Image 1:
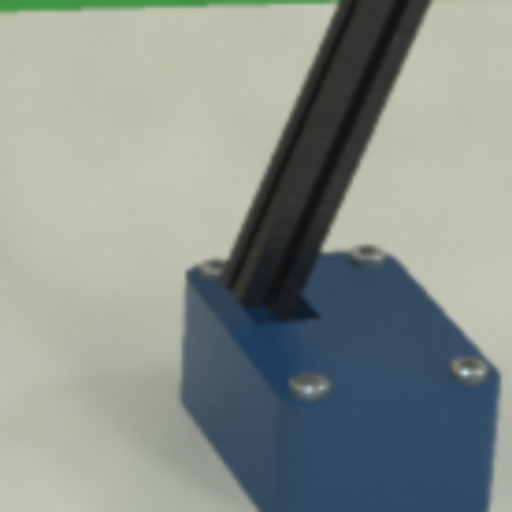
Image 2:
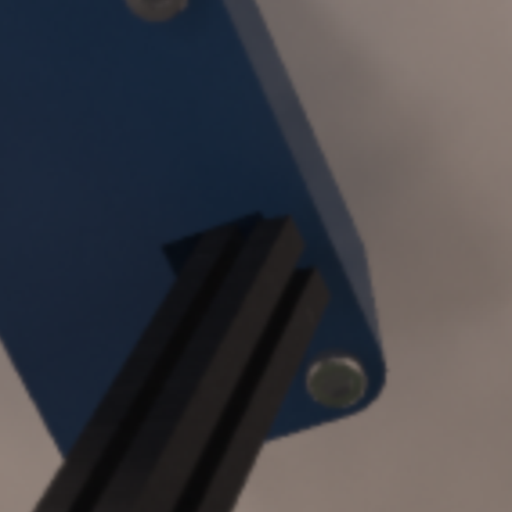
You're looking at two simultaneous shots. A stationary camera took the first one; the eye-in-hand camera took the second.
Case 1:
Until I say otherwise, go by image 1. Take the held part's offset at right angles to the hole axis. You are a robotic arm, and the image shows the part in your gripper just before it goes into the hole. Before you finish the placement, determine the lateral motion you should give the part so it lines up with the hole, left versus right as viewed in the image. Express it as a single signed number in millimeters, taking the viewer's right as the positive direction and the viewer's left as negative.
+4 mm
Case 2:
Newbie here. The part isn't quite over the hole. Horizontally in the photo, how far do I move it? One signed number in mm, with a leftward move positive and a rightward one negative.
-4 mm
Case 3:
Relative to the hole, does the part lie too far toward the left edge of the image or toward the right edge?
It lies too far toward the left edge.
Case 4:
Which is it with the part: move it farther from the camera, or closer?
Move it farther from the camera, 3 mm.
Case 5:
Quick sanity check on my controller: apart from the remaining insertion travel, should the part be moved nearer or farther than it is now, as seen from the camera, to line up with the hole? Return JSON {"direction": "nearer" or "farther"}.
{"direction": "farther"}
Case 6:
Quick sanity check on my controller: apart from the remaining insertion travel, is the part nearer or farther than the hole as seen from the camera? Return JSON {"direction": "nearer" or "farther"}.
{"direction": "nearer"}
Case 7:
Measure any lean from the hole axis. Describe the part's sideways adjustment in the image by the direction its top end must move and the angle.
Left, 20.2°
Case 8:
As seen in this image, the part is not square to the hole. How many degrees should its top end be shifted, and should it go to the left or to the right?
20.2 degrees, to the left
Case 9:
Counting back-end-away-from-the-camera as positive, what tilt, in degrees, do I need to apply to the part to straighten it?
-7.7 degrees
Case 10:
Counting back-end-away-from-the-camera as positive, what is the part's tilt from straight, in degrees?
7.7 degrees
